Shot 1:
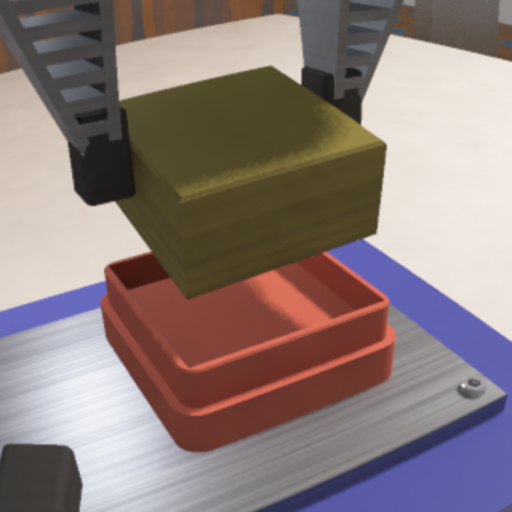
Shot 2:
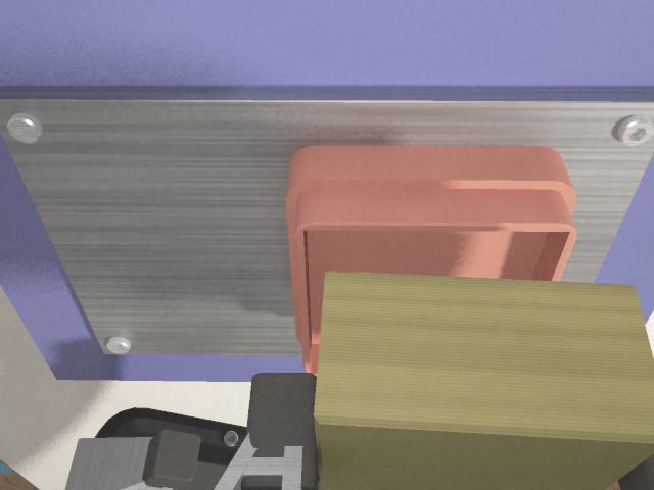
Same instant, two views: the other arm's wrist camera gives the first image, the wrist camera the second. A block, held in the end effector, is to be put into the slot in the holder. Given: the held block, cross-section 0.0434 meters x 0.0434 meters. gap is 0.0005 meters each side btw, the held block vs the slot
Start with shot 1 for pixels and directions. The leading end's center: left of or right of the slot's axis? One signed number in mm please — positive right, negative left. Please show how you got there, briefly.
Leading end at (235, 213), slot at (239, 281)
Gap along the axis ≈ 12.3 mm
Pushed straight in, it lands at (238, 262)
Its miss has a component of 0.7 px left
Scale that way ≈ 4.56 px/mm
Offset = 0.7 / 4.56 = 0.2 mm
So: -0.2
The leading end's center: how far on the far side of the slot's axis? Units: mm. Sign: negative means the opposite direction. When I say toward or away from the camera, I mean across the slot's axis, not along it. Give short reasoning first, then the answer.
Shot 1: leading end at (235, 213), slot at (239, 281)
Shot 2: leading end at (454, 343), slot at (422, 312)
Let g be the gap along the axis, d the offset away from shot 1's camera, and s the offset to the right in shot 1
s ≈ -0.1 mm
In shot 1 it looks 14.9 mm out along the axis: 0.86 g + 0.51 d = 14.9
In shot 2 it looks 5.7 mm out along the axis: 0.8 g - 0.49 d + 0.36 s = 5.7
Solving: g = 12.3 mm, d = 8.4 mm
So: 8.4
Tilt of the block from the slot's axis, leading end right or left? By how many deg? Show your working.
Leading end at (235, 213)
20 mm back along its center line: (234, 131)
If it were straight, that would be at (231, 125)
The difference has a component of 2.3 px right
At about 4.94 px/mm, that's 2.3 / 4.94 = 0.5 mm
Its tail end leans asin(0.5 / 20) = 1° that way, so its leading end points left
So: 1 degree left
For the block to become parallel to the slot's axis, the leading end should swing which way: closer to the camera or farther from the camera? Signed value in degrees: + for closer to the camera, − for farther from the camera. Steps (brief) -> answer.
If it were straight, the block would be seen about 65° from end-on
It's seen about 56° from end-on
Its tail end leans 65 - 56 = 9° closer to the camera, so its leading end points farther from the camera
So: 9
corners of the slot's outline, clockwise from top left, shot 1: (108, 265), (276, 219), (385, 300), (188, 368)
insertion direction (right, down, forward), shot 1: [0.06, 0.85, 0.53]
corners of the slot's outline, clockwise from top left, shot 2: (303, 229), (570, 231), (514, 375), (310, 373)
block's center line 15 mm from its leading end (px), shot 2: (459, 429)
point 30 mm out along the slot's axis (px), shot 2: (439, 462)
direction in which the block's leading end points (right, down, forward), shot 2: [0.07, -0.82, 0.57]
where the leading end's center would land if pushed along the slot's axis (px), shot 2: (446, 287)
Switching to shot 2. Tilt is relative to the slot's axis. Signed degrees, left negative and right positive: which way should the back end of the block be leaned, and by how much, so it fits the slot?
+4°
